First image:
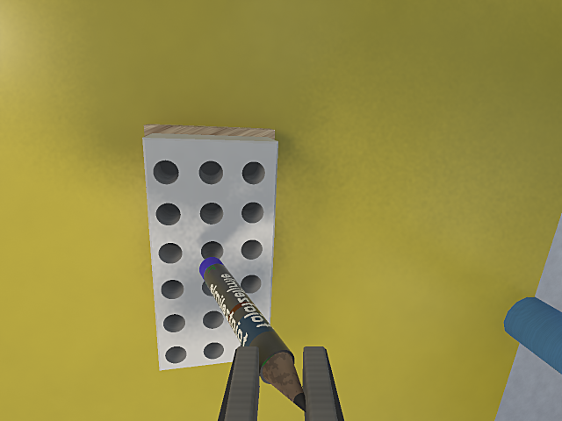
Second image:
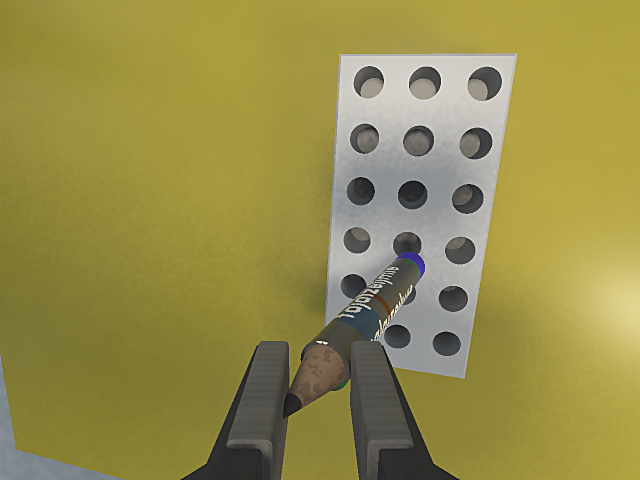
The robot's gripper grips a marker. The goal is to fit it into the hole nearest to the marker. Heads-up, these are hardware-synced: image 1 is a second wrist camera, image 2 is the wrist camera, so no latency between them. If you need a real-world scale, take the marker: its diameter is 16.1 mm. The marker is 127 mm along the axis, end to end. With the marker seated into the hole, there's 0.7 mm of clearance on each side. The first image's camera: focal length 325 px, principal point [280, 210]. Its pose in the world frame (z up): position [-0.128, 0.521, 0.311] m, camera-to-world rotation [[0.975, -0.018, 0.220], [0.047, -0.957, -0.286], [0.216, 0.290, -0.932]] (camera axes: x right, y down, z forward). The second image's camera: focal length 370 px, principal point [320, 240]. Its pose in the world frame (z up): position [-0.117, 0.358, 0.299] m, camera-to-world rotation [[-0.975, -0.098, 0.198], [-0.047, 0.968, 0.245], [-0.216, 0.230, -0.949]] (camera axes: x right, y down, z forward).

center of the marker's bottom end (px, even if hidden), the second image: [410, 265]
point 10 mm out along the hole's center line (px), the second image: [407, 249]
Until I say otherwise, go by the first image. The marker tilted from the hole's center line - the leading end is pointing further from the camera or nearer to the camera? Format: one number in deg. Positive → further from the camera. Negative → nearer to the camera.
1
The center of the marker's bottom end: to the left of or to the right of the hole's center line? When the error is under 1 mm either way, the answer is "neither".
left
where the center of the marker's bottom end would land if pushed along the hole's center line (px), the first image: [209, 248]
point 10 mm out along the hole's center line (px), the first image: [212, 256]
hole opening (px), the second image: [407, 245]
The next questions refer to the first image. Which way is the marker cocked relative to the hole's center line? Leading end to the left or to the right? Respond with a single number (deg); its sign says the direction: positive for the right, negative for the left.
-15
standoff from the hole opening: 32.9 mm
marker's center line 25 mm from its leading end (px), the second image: [397, 280]
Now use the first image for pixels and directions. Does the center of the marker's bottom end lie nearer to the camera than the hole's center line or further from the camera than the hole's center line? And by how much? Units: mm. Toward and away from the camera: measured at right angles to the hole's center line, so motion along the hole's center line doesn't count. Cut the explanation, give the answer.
2.9 mm nearer
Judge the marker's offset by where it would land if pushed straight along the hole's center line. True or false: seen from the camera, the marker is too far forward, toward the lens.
True
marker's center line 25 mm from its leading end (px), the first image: [221, 283]
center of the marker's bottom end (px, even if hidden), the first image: [210, 267]
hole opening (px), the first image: [212, 251]
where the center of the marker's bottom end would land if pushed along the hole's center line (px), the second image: [409, 250]
